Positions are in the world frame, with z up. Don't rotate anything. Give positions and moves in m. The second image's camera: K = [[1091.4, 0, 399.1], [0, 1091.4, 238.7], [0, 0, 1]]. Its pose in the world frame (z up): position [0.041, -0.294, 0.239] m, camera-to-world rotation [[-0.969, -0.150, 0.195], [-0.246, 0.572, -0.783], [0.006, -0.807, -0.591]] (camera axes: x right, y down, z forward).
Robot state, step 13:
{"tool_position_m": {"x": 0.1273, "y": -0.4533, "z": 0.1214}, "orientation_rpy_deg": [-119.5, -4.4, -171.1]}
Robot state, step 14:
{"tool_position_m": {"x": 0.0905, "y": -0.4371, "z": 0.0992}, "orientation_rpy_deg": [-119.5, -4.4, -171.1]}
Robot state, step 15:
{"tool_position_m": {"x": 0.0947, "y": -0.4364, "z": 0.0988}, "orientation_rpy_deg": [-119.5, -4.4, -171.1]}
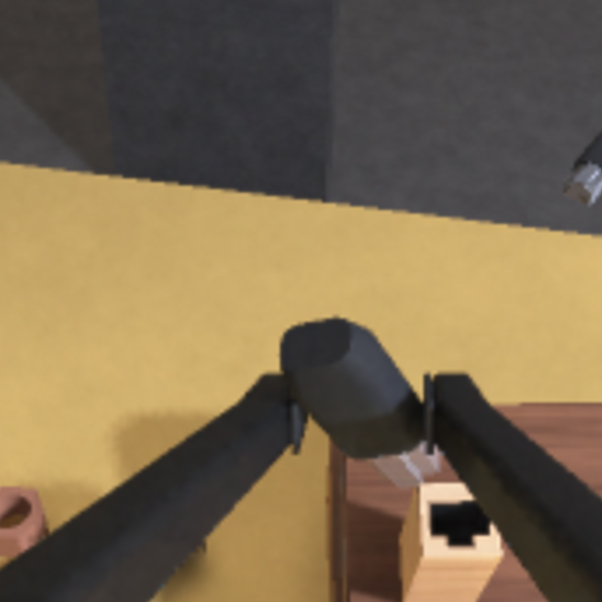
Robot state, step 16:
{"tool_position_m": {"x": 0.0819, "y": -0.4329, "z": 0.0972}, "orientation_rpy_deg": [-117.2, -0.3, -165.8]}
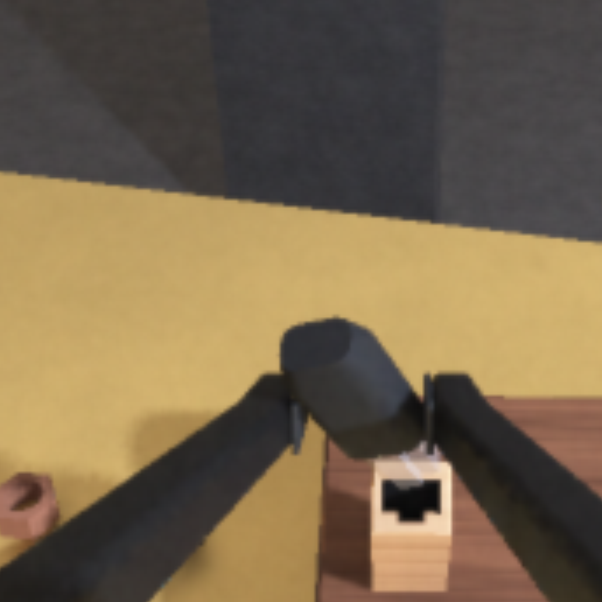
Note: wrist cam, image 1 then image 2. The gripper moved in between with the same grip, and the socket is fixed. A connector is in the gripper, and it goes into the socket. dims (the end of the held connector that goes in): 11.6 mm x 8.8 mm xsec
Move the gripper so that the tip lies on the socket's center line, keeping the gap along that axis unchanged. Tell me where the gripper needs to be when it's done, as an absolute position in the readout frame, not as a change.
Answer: {"x": 0.0810, "y": -0.4303, "z": 0.0963}
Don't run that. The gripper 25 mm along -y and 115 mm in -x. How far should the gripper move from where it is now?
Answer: {"x": -0.1150, "y": -0.0250, "z": 0.0000}
